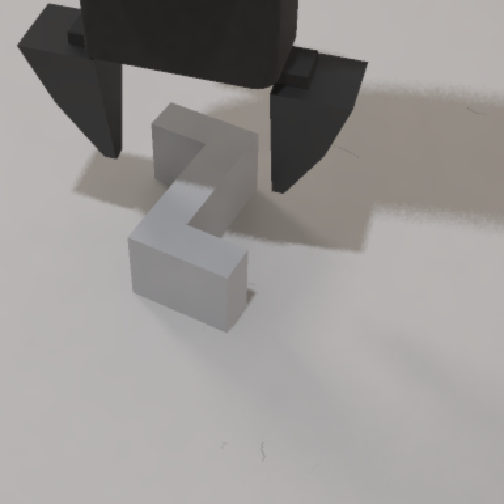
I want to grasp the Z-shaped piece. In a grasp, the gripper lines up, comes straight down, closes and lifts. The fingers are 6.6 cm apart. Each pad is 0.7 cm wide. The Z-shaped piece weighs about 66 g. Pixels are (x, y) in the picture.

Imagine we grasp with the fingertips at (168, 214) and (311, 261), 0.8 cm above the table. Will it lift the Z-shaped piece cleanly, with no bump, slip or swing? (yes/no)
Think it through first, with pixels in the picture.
Way in: clear.
The fingers overlap it by 2.5 cm from their tips.
Width at the pads: 1.6 cm
Once gripped, the pads press on it head-on.
Weight: about 66 g
Center of mass: (197, 211), 0.1 cm horizontally from the middle of where it's gripped
The pads can hold that.
Answer: yes
